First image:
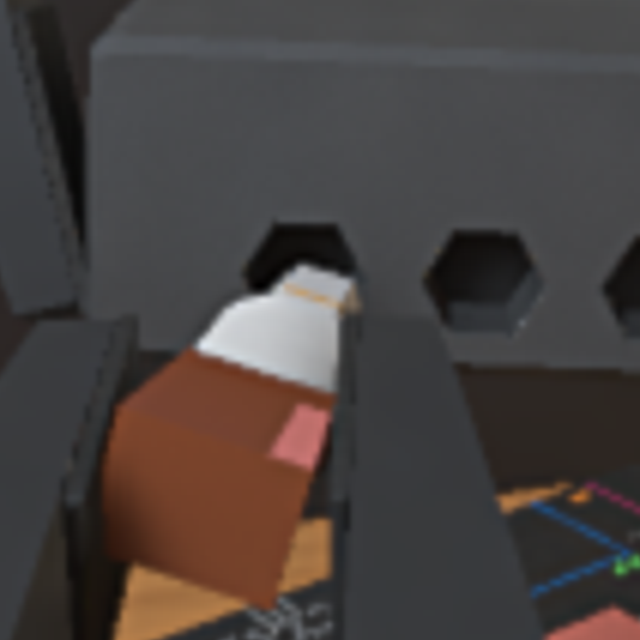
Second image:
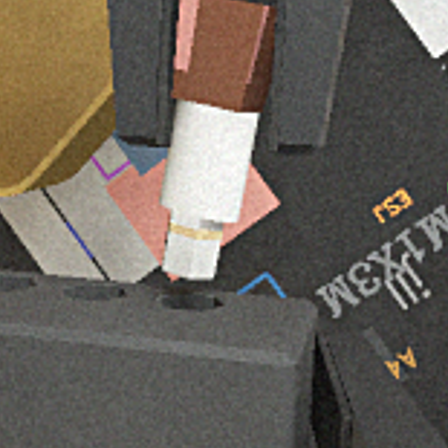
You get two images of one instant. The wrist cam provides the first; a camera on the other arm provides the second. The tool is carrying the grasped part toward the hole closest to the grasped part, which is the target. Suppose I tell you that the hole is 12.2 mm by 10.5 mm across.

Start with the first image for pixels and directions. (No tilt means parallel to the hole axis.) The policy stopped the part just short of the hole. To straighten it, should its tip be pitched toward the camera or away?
Its tip should be pitched away from the camera.
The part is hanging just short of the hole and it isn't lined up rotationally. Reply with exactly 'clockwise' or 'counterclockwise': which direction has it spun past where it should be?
clockwise
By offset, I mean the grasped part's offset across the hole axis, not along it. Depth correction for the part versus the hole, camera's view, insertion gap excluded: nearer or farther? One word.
nearer
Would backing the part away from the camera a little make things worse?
Yes
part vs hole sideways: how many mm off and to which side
1.7 mm, right
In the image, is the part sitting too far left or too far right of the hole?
Right
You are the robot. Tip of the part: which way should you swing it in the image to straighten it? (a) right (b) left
b
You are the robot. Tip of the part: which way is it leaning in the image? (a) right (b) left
a
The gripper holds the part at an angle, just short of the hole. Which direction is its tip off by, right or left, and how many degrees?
Right, 8.1 degrees
